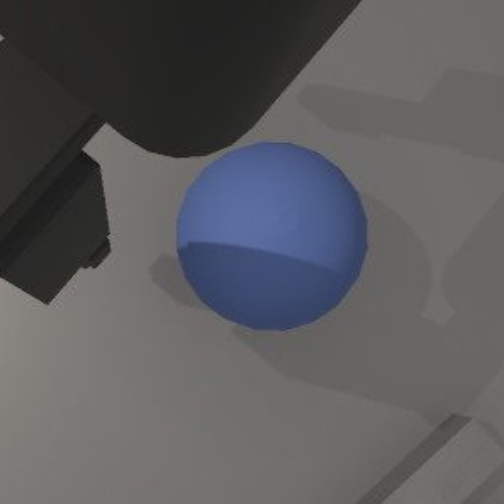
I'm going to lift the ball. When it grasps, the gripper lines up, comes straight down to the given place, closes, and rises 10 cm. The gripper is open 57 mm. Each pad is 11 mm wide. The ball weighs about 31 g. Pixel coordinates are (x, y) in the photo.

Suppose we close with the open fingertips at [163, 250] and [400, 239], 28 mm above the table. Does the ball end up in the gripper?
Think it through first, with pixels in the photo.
Way in: clear.
The fingers overlap it by 18 mm from their tips.
Width at the pads: 44 mm
Once gripped, the pads press on it about 10° from head-on.
Weight: about 31 g
Center of mass: [269, 236], 3 mm horizontally from the middle of where it's gripped
The pads can hold that.
Answer: Yes.
